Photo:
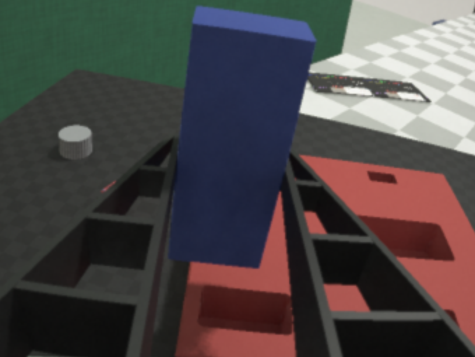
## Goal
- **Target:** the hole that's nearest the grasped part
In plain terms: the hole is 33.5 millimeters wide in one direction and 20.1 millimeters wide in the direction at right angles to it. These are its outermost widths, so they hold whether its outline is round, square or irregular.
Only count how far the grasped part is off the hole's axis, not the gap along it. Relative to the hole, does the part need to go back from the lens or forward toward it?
Forward toward the lens, 8.8 mm.
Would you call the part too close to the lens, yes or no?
No
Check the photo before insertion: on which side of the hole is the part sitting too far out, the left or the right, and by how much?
The left, 14.8 mm
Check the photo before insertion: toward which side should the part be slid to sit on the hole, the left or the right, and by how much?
The right, 14.8 mm
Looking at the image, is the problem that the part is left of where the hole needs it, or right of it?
It's left of it.
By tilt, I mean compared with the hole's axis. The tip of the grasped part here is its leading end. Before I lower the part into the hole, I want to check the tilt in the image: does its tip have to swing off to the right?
Yes
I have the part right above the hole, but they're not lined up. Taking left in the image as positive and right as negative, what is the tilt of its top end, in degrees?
-2°
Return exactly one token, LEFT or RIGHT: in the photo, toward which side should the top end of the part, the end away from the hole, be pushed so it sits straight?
LEFT
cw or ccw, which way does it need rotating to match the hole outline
cw
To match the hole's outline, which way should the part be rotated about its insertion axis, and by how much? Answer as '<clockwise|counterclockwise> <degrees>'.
clockwise 3
